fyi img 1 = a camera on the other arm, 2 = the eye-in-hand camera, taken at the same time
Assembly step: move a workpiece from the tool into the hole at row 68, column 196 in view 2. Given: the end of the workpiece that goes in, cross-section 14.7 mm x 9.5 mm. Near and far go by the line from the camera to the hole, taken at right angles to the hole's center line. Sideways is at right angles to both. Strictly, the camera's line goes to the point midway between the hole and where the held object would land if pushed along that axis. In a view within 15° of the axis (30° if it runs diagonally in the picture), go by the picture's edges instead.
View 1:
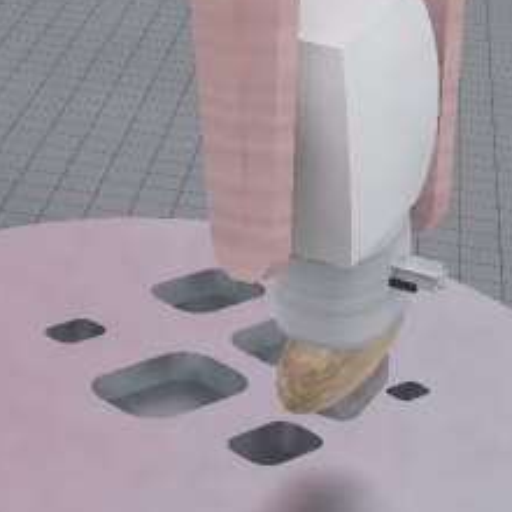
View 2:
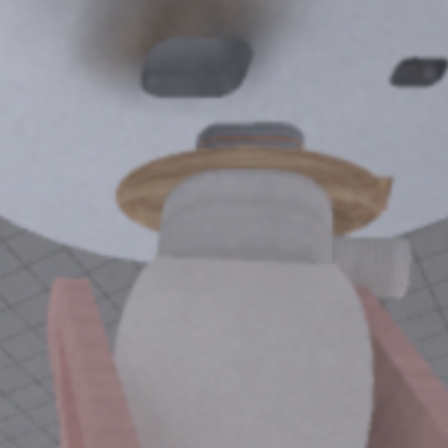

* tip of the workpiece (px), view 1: [346, 392]
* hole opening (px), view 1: [275, 443]
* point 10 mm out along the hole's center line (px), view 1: [283, 387]
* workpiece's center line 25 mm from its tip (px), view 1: [341, 259]
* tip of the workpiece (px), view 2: [248, 147]
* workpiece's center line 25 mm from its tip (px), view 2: [240, 265]
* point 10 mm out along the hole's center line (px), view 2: [209, 110]
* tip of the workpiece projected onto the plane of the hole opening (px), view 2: [233, 105]
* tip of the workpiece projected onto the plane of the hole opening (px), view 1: [338, 446]
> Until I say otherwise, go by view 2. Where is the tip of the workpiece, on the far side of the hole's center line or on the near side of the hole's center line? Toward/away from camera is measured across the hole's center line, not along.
far side
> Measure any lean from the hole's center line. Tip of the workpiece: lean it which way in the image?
Left
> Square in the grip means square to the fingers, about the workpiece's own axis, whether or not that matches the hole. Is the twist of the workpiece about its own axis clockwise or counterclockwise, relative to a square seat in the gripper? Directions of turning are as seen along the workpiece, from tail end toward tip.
counterclockwise
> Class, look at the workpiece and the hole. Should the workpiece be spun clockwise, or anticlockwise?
clockwise
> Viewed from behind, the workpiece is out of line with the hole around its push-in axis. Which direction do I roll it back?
Clockwise
